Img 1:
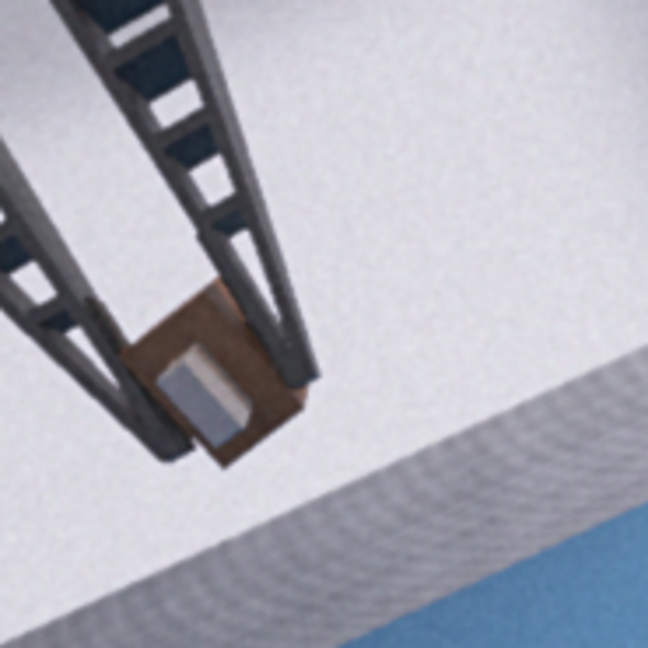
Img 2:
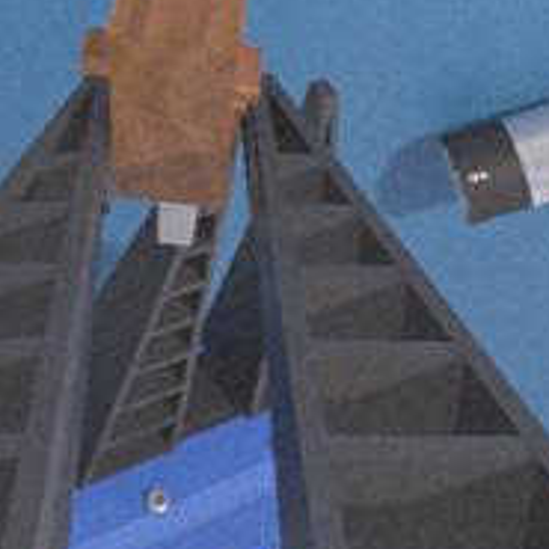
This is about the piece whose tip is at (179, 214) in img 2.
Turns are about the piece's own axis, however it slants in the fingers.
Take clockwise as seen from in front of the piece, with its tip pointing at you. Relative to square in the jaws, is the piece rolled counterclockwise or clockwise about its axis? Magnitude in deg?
6.8° counterclockwise

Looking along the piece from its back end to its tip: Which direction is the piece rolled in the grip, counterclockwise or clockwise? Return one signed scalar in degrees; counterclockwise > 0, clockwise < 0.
-6.8

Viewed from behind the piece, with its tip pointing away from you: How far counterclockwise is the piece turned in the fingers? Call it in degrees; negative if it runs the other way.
-6.8

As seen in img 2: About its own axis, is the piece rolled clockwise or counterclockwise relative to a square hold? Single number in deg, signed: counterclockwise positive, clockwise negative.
-6.8
